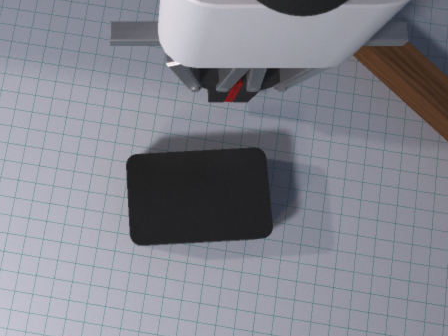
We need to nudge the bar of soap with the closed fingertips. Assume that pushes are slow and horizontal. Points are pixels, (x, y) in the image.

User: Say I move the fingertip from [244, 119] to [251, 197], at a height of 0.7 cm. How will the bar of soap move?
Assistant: It slides, and turns clockwise by about 35° (seen from above).
